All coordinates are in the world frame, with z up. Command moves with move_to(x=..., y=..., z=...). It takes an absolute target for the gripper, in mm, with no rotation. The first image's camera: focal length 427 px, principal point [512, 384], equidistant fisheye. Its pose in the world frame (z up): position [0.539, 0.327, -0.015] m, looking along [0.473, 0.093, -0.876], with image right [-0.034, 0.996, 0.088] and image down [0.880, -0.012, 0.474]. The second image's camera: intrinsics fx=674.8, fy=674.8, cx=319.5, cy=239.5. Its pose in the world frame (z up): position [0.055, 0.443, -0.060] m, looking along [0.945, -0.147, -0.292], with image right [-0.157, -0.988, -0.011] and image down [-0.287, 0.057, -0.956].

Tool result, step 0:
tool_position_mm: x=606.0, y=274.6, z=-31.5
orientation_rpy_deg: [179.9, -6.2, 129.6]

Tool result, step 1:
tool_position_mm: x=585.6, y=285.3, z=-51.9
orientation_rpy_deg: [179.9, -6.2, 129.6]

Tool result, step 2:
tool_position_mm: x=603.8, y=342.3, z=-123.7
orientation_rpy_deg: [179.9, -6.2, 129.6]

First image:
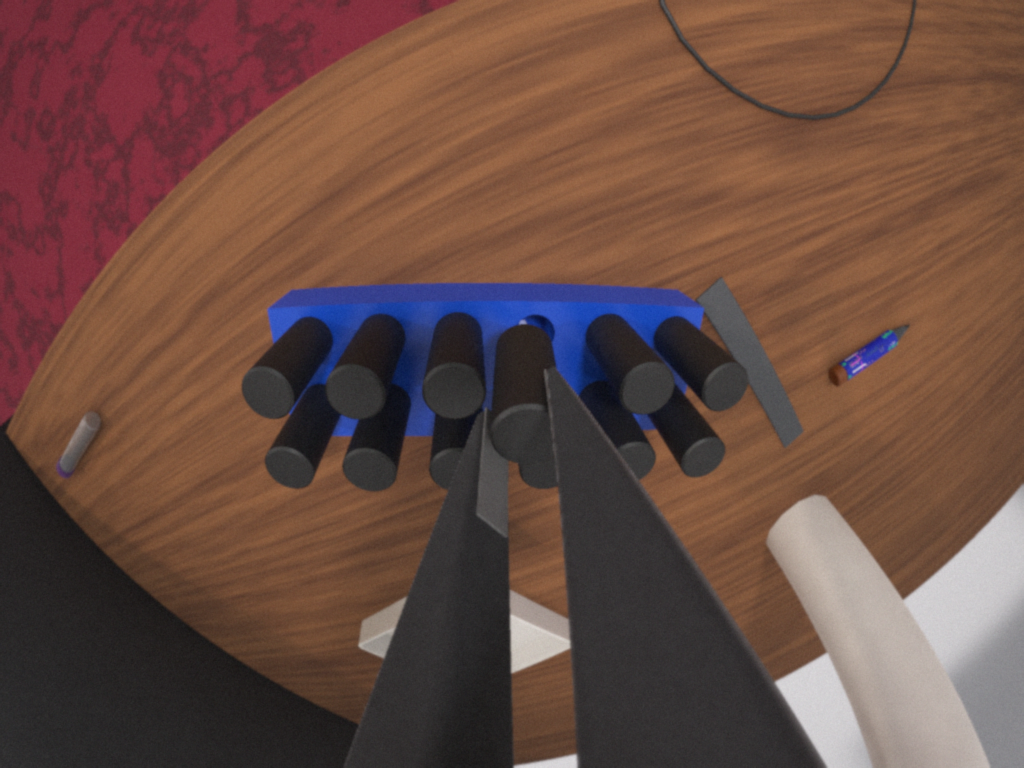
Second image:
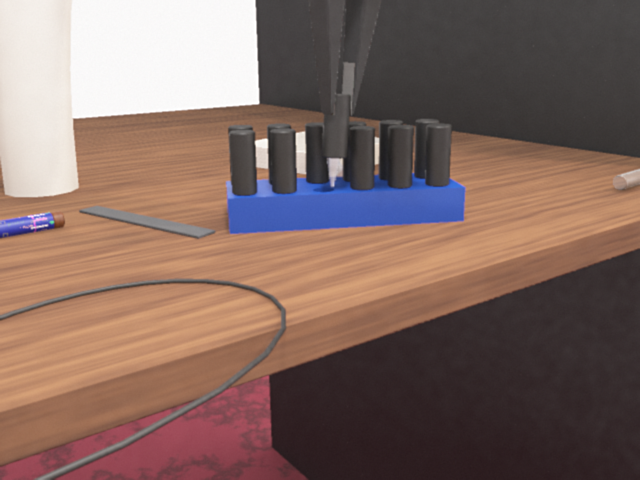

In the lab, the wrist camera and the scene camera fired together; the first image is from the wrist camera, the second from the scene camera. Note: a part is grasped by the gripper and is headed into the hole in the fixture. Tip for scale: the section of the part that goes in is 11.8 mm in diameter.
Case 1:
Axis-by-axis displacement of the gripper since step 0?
x=-2.2, y=67.7, z=-92.2

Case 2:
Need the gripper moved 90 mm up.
move_to(x=603.8, y=342.3, z=-33.7)

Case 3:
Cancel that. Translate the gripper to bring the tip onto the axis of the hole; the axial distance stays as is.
move_to(x=610.8, y=348.3, z=-123.7)
